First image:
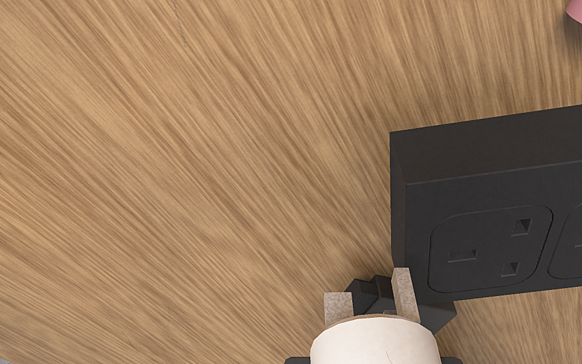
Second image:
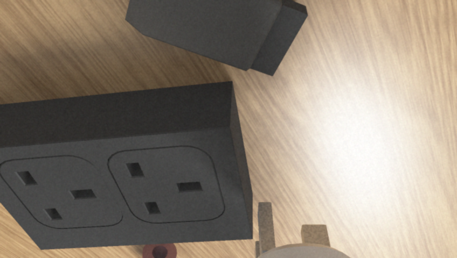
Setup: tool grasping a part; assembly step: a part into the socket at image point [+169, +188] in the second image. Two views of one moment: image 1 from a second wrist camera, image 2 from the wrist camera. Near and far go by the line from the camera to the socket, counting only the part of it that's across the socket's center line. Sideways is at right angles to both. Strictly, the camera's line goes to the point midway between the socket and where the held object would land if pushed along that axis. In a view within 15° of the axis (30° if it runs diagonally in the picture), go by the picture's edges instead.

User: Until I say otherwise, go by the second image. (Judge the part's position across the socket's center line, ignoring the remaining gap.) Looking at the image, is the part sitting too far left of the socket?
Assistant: No

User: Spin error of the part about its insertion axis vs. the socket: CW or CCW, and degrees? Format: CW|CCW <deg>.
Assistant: CW 8.7

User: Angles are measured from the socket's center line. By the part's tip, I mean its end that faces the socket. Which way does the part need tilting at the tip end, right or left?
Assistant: Right

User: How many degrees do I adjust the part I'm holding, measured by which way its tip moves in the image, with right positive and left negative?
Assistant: 2.2°

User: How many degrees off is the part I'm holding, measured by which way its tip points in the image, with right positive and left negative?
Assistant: -2.2°
